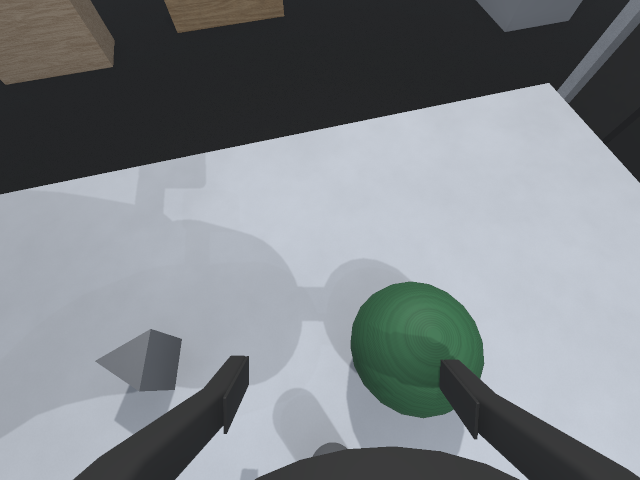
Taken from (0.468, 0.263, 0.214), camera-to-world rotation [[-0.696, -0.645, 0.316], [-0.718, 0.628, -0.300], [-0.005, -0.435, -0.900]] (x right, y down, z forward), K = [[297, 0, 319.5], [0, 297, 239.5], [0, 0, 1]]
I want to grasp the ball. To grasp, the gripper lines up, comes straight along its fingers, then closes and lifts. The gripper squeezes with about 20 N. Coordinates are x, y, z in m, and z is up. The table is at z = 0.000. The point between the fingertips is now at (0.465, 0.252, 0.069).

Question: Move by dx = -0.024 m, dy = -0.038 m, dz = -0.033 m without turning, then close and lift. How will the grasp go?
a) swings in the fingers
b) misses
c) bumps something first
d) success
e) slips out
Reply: d

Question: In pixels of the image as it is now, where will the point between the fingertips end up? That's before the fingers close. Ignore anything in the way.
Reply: (419, 355)

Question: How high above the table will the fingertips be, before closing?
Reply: 0.036 m
